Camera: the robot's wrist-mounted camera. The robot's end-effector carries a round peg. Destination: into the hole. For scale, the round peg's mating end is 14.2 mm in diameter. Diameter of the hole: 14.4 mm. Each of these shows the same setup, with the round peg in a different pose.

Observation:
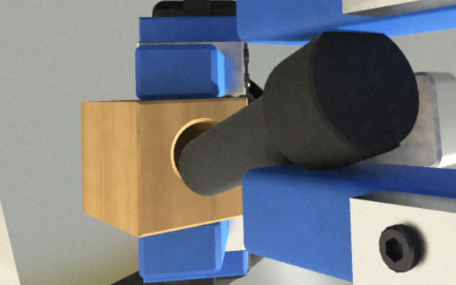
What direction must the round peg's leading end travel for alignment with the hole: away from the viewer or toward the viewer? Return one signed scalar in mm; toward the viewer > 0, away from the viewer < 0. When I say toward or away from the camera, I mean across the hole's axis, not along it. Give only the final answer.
0

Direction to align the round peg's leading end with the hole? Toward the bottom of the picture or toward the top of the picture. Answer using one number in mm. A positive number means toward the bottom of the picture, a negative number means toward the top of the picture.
-3
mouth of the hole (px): [203, 152]
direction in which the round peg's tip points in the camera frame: [-0.57, 0.32, 0.76]

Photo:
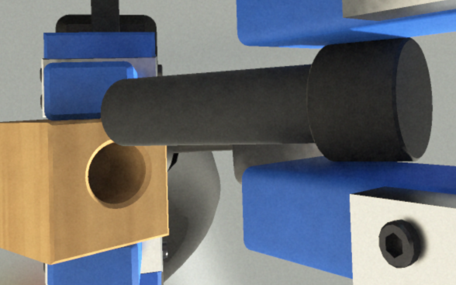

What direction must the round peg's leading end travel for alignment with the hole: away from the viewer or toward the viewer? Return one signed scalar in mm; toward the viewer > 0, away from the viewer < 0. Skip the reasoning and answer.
-8

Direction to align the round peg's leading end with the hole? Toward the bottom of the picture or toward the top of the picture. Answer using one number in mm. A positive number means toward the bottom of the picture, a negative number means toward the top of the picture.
+13
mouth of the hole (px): [120, 172]
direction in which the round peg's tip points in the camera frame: [-0.91, 0.07, 0.41]

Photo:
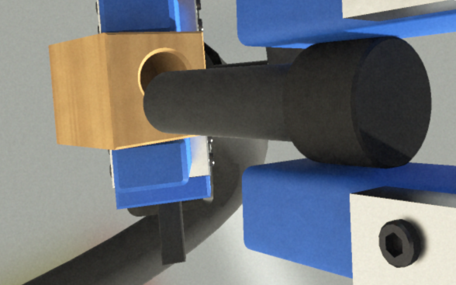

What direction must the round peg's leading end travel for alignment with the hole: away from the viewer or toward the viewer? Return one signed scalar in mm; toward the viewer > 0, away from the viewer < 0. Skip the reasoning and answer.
-13

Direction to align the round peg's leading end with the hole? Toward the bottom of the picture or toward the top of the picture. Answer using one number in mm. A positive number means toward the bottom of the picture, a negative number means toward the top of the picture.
-6
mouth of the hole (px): [166, 77]
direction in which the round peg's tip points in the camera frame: [-0.75, 0.04, 0.66]

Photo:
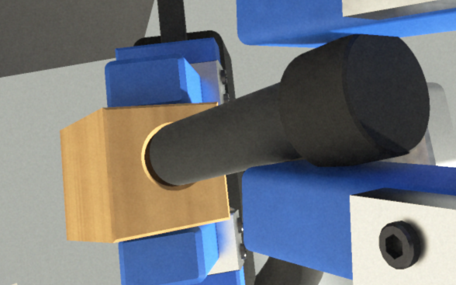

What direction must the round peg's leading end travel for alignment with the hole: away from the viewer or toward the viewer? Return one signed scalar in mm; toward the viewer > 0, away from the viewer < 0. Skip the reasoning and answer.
-3
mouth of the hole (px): [175, 155]
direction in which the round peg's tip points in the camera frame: [-0.71, 0.25, 0.65]

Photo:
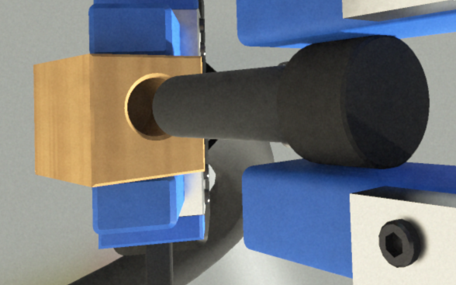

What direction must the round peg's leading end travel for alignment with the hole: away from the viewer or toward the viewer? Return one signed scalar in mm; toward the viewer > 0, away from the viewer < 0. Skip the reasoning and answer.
0

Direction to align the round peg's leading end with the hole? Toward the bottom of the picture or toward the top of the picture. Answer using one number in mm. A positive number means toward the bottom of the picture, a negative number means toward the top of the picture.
0
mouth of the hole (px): [157, 106]
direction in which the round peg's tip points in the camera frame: [-0.71, 0.06, 0.70]

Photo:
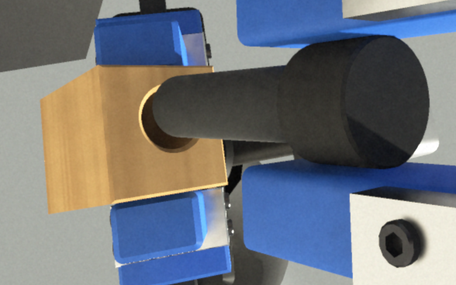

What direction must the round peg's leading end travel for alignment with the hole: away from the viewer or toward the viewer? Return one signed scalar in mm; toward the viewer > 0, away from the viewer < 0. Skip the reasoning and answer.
+1

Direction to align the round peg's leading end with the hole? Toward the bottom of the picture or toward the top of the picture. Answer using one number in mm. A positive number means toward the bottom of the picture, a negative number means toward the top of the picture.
+2
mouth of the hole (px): [173, 117]
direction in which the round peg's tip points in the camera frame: [-0.71, 0.06, 0.70]

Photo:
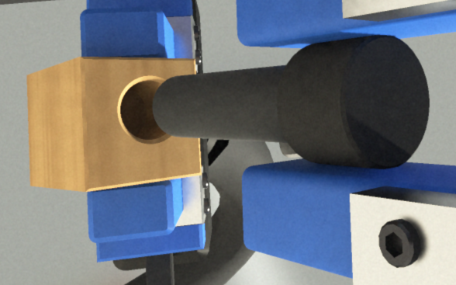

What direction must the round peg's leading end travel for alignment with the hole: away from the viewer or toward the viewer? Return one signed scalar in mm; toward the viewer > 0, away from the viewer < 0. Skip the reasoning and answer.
+2
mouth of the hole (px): [151, 109]
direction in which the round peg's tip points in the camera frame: [-0.71, 0.06, 0.70]

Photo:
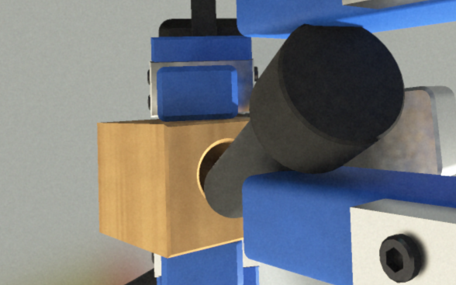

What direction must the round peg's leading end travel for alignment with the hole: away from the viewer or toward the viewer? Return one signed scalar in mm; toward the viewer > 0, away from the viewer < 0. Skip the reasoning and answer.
-1

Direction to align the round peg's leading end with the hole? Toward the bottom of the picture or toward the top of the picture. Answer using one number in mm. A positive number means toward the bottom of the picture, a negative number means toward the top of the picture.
-3
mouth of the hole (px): [227, 172]
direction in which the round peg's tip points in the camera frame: [-0.42, 0.42, 0.80]
